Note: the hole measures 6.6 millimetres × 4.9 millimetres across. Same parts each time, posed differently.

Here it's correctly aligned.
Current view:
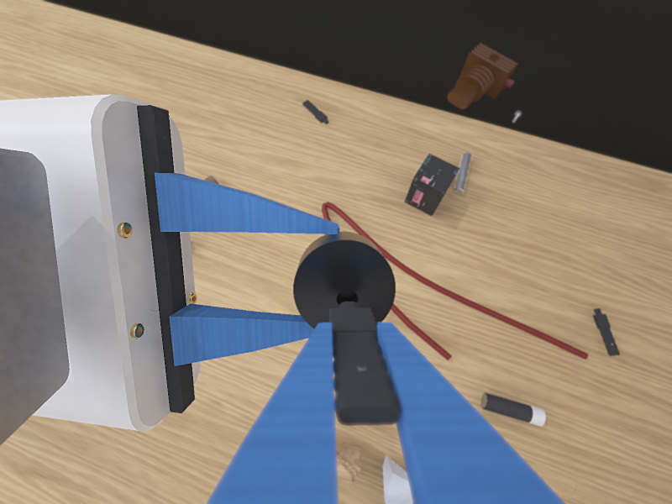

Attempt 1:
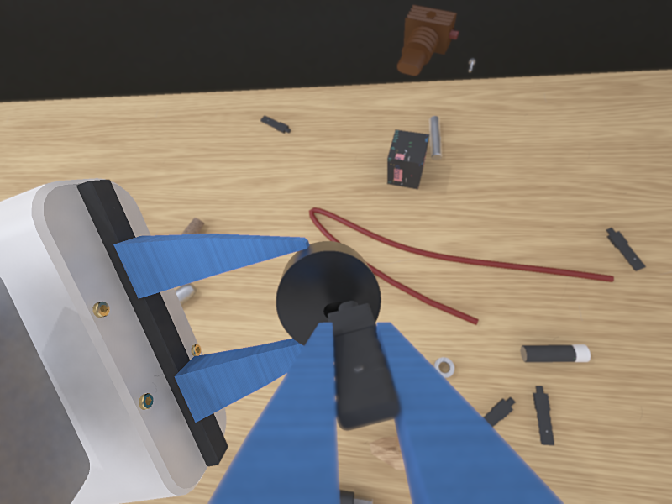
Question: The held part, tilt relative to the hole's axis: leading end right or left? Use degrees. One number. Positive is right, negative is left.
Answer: 2
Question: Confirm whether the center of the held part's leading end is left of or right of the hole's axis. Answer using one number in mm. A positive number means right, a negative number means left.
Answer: 4.1
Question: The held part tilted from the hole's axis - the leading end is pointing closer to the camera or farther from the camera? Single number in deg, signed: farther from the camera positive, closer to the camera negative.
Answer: 0
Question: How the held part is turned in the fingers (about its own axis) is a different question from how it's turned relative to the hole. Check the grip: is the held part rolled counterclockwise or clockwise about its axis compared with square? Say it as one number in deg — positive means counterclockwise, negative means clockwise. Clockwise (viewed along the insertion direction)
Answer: 15
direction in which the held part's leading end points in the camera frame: [-0.02, -0.20, 0.98]

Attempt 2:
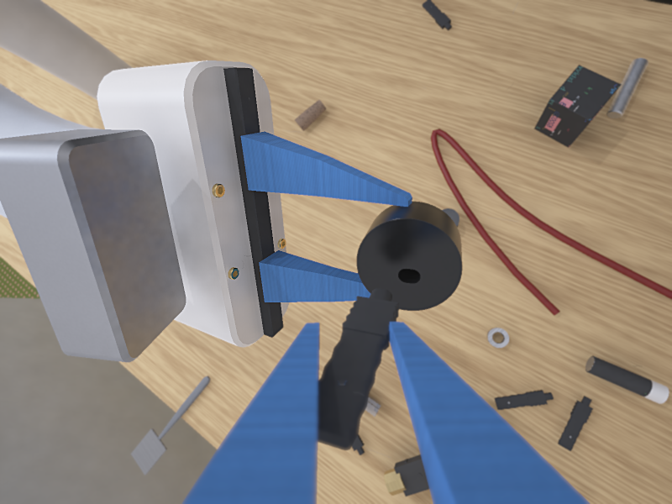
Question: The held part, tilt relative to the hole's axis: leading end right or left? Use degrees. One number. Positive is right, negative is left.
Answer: 2
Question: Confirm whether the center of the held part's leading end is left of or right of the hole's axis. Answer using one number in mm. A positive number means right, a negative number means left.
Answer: -5.8
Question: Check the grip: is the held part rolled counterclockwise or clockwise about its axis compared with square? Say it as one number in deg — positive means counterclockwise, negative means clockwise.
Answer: 2
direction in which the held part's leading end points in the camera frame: [0.34, -0.41, 0.85]

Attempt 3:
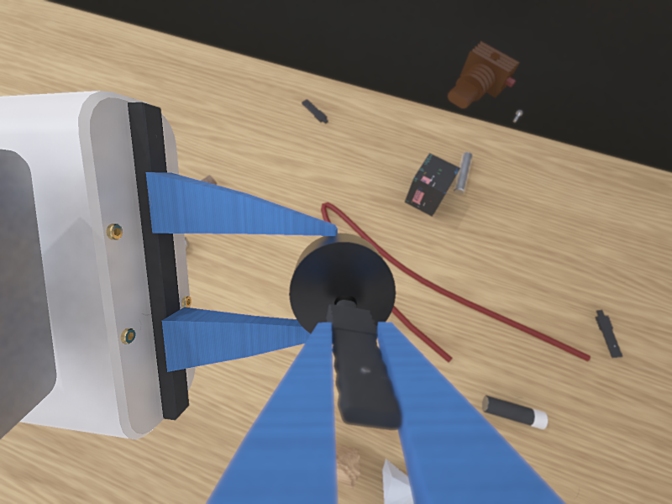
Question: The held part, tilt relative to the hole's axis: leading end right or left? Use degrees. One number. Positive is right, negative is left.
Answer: -2
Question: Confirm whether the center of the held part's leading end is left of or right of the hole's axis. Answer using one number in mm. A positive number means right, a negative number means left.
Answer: 0.1
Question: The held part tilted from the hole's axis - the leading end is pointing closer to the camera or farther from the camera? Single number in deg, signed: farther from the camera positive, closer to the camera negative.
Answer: -1
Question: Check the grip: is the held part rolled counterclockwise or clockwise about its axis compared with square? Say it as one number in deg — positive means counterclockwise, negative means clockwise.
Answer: -11
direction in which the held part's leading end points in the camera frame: [-0.05, -0.22, 0.97]

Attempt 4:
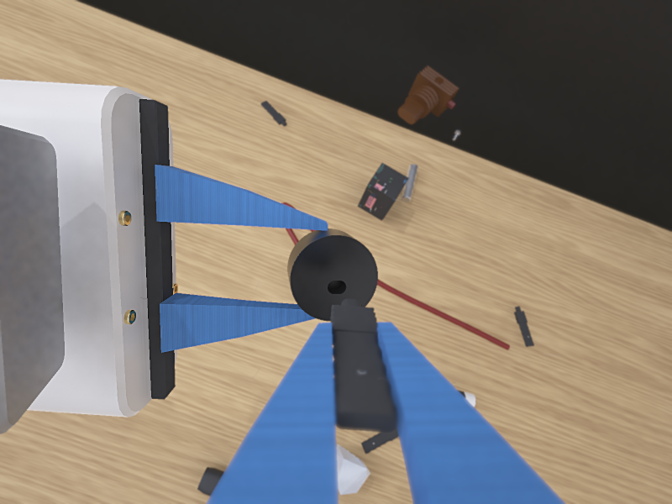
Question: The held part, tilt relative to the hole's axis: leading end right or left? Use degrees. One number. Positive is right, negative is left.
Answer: 11
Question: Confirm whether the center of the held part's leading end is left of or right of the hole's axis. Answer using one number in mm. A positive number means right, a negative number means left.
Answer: -0.5
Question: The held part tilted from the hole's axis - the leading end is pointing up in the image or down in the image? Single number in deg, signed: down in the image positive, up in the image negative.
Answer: -2
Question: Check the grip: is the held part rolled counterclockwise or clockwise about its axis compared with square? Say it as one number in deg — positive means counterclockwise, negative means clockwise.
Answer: -5
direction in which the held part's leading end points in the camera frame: [0.00, -0.24, 0.97]

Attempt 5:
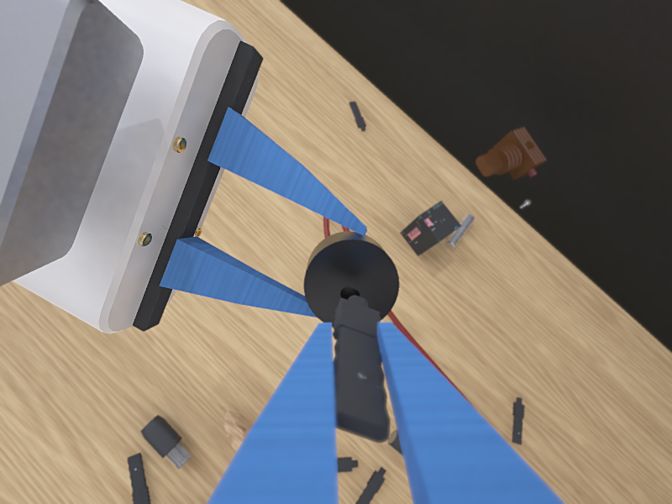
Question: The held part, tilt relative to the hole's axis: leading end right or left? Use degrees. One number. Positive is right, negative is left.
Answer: 6
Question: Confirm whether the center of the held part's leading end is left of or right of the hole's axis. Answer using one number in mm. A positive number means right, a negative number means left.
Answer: 1.6
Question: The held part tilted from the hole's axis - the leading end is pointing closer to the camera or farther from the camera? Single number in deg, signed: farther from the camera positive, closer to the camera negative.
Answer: -3
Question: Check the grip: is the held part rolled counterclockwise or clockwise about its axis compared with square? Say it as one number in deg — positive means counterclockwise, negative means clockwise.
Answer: -20
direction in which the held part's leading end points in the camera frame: [0.06, -0.28, 0.96]

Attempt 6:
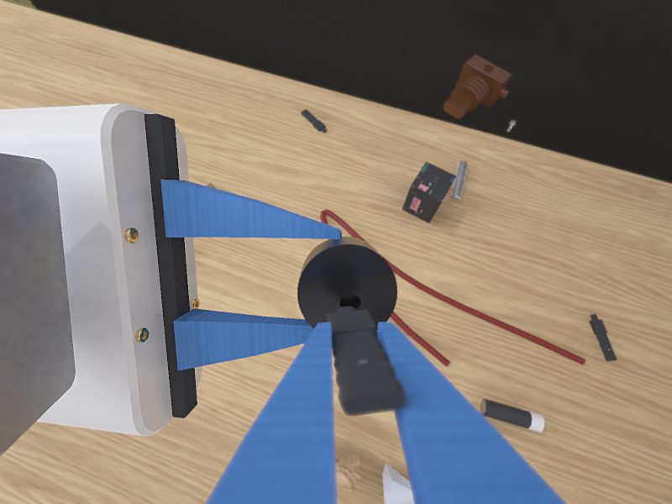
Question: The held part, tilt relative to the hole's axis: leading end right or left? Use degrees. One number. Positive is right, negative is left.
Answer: -2
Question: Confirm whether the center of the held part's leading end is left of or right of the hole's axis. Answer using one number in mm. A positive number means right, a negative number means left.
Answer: -1.8
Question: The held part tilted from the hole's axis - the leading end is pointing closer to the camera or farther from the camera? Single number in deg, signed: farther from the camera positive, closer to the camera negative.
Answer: 3
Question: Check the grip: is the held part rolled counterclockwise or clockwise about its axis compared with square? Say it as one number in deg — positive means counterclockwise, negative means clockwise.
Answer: 6
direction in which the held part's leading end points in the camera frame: [-0.05, -0.12, 0.99]

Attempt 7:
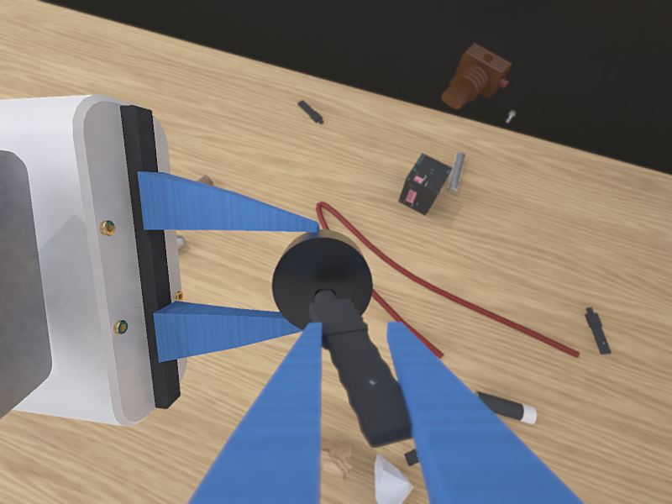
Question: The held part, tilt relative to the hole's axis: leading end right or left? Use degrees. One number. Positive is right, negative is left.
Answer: -15
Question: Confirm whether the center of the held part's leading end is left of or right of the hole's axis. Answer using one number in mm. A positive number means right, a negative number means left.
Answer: -0.2
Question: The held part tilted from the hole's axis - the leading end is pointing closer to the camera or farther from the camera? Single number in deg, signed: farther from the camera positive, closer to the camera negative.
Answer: -11
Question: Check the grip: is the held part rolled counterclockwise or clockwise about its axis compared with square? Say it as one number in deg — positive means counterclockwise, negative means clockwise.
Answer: -2
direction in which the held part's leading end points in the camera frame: [-0.28, -0.37, 0.88]
